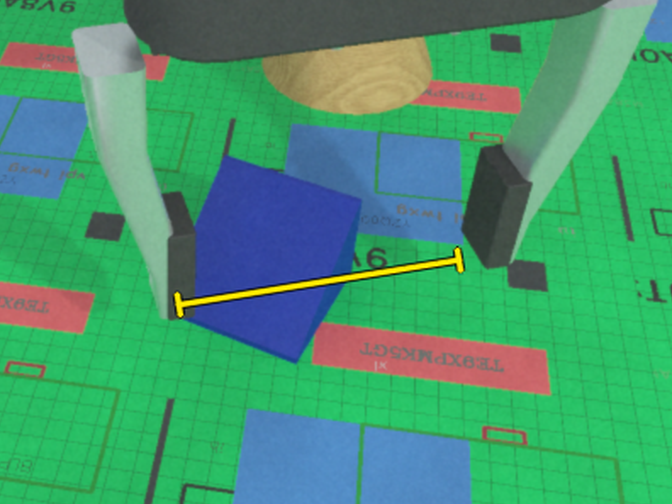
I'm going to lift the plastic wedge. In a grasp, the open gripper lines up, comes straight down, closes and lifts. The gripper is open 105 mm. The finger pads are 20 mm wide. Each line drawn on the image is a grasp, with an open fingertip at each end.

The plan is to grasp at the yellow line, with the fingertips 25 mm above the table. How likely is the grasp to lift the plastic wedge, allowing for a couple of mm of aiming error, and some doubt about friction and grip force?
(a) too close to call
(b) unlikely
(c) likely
b
